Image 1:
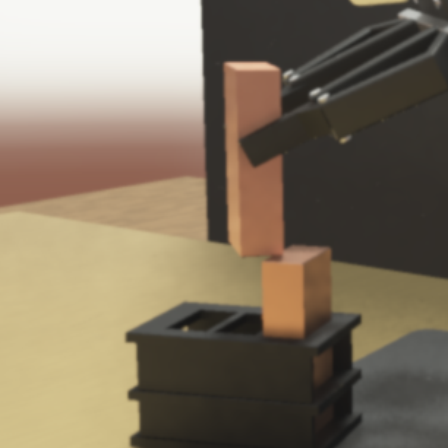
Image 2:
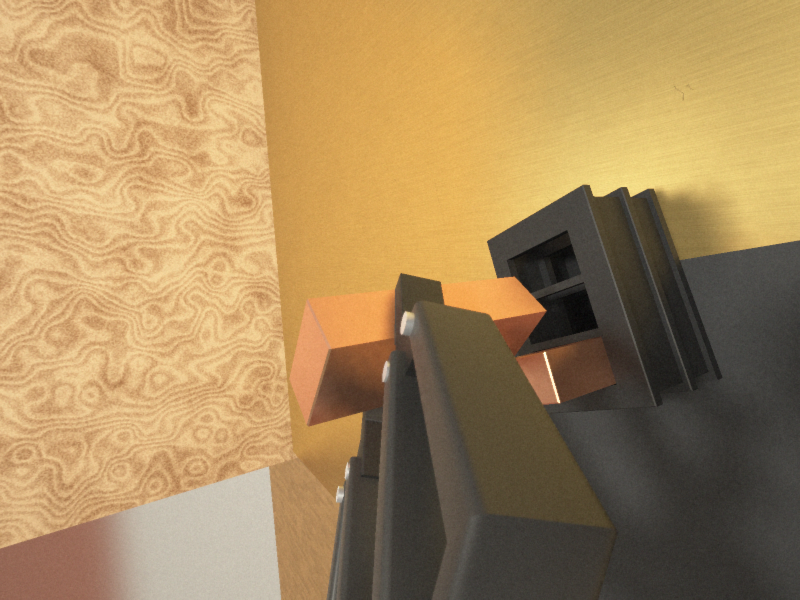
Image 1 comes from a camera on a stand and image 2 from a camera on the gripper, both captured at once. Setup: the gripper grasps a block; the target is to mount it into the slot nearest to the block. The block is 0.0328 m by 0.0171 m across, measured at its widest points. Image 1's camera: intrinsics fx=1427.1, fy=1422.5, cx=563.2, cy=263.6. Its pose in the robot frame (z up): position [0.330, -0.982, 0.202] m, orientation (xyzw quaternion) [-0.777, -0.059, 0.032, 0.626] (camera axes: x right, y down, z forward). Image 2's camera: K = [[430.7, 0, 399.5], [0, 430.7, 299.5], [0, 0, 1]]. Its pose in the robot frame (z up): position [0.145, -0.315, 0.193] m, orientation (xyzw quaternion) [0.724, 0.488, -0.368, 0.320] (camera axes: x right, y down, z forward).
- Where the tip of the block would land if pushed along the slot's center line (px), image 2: (565, 316)
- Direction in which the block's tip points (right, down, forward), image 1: [-0.02, 0.98, 0.21]
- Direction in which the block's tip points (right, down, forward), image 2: [0.85, -0.10, 0.52]
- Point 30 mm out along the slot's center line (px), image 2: (502, 325)
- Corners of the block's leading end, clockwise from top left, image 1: (230, 242), (269, 240), (282, 255), (241, 257)
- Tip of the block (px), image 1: (255, 248)
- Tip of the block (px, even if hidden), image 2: (508, 327)
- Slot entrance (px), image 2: (555, 315)
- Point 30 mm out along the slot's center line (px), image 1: (248, 253)
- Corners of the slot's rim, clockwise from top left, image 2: (519, 305), (583, 281), (598, 328), (531, 344)
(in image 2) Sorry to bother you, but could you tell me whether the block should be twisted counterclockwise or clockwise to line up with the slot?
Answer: Clockwise
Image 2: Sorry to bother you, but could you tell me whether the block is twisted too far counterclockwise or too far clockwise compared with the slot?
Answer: Counterclockwise
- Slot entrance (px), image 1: (250, 323)
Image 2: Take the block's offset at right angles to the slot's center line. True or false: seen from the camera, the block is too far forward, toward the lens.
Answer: True
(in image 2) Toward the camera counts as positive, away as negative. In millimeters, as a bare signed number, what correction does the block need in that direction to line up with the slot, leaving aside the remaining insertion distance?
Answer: -4
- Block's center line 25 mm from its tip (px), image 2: (454, 337)
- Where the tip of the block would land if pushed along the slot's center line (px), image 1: (257, 321)
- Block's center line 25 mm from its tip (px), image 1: (254, 188)
